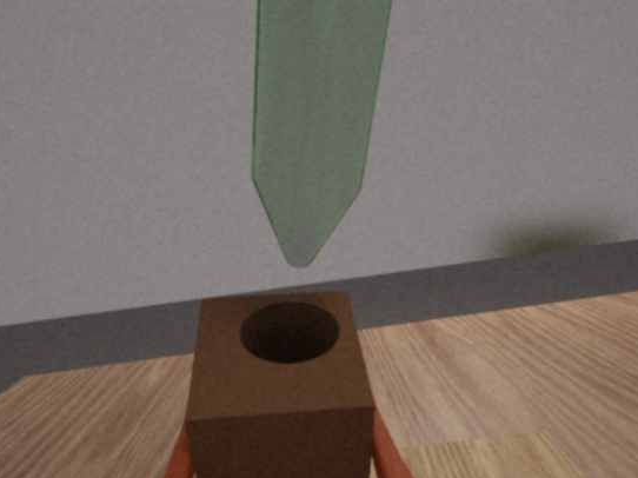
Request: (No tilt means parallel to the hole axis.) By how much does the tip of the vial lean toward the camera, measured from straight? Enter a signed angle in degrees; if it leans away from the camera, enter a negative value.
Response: -4°
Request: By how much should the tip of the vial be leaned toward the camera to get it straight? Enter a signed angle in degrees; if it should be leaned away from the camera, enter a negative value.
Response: 4°
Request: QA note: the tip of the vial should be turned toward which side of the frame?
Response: Right
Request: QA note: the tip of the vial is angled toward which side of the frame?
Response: Left
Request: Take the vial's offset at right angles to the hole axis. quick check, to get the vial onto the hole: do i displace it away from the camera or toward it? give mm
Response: toward the camera, 4.4 mm
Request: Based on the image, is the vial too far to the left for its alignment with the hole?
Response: No
